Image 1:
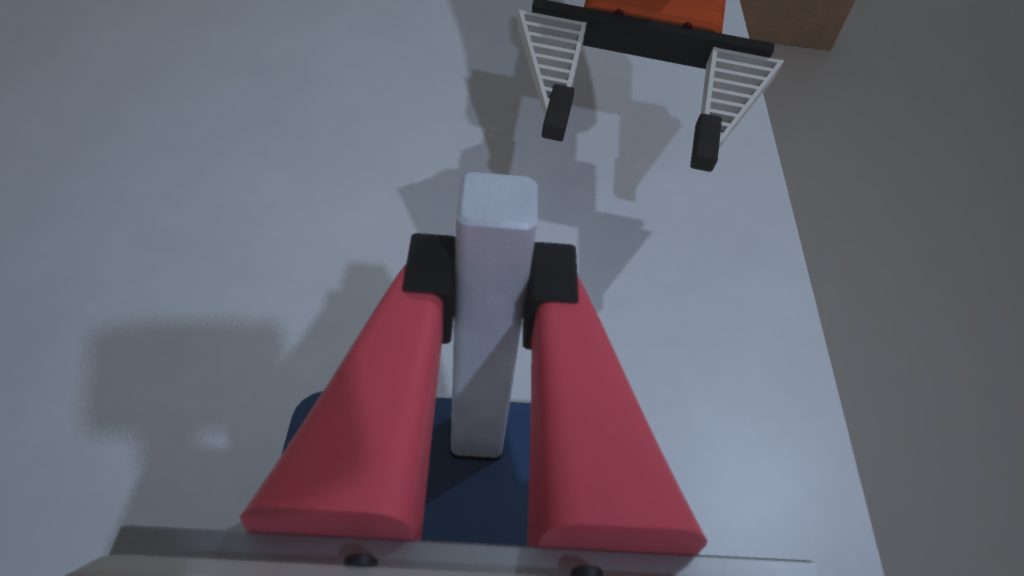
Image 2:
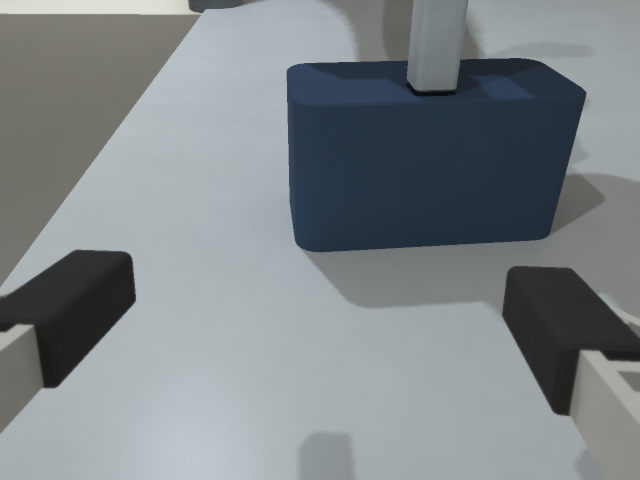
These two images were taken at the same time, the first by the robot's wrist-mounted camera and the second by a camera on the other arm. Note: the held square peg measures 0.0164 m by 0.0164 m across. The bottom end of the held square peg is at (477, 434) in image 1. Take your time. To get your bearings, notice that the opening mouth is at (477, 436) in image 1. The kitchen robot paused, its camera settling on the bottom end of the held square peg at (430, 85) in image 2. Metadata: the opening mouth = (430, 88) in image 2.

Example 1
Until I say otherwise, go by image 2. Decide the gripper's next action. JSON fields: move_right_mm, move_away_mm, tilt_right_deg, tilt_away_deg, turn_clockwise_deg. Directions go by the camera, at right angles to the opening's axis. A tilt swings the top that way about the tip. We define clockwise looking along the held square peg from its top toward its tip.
{"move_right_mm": 0.2, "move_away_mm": 0.0, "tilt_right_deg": 0, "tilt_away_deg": 1, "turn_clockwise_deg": 0}
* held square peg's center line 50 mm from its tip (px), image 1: (485, 343)
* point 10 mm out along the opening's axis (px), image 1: (478, 421)
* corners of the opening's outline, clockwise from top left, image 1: (453, 411), (503, 414), (502, 461), (448, 458)
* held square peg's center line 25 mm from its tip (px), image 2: (438, 17)
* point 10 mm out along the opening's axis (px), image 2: (433, 62)
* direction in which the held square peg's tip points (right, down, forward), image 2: [-0.01, 0.84, 0.55]
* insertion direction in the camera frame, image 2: [-0.01, 0.84, 0.54]
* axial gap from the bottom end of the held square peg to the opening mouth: 1.4 mm
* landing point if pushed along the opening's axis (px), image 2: (430, 88)
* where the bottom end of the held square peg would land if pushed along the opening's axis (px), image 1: (477, 436)
